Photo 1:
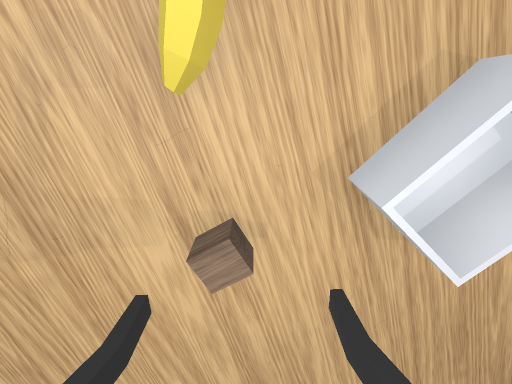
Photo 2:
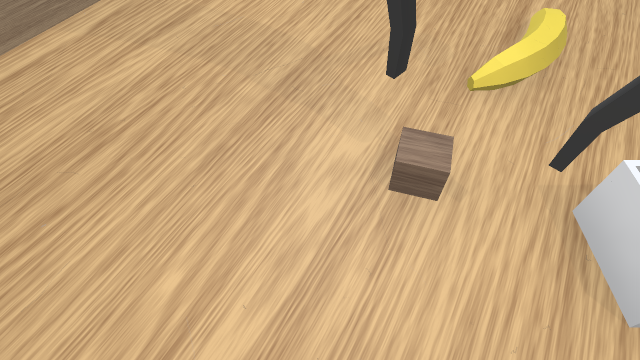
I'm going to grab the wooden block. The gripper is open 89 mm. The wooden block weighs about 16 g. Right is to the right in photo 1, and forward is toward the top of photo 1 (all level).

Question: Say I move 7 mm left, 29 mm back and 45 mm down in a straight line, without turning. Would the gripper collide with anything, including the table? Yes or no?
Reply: No
